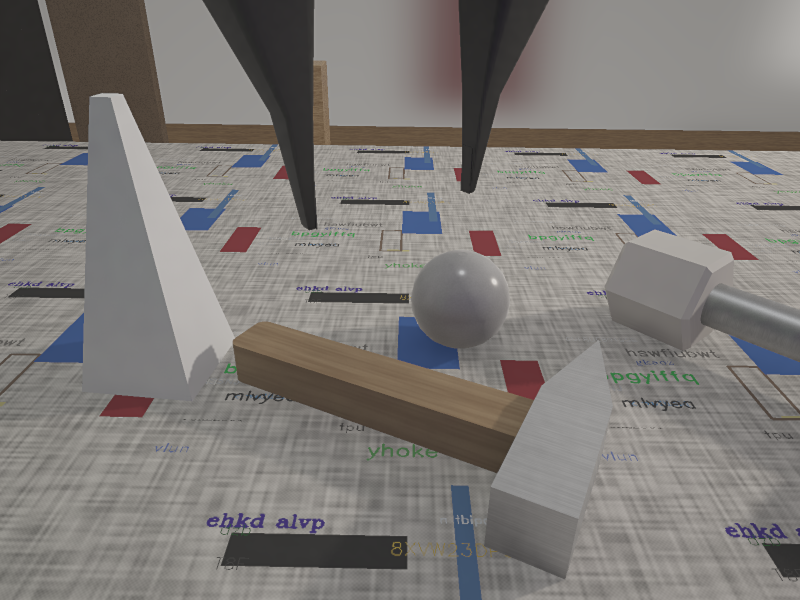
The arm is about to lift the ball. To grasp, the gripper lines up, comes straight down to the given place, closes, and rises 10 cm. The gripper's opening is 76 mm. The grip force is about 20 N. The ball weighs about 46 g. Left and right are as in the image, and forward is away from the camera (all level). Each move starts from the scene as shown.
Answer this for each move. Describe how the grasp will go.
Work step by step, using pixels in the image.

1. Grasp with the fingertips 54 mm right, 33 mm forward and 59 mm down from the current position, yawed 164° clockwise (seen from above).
Open fingertips: [458, 328] and [534, 274]
Their height above the table: 34 mm
Way in: clear.
The fingers overlap it by 8 mm from their tips.
They meet a corner or a slope.
That's too steep for friction to hold.
Answer: It slips out as the fingers close.

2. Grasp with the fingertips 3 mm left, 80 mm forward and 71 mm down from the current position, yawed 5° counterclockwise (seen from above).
Open fingertips: [338, 297] and [437, 261]
Their height above the table: 22 mm
Way in: clear.
Between the pads: nothing. They close 19 mm to the side of it.
Answer: The fingers miss it, and close on air.
